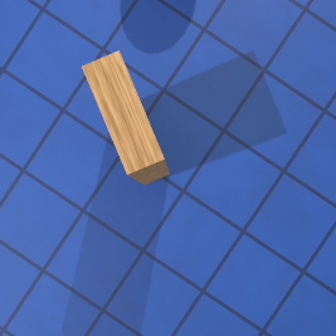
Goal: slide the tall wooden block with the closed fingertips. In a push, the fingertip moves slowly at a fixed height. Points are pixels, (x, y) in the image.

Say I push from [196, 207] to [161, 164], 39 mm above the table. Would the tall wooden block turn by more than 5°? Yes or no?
No
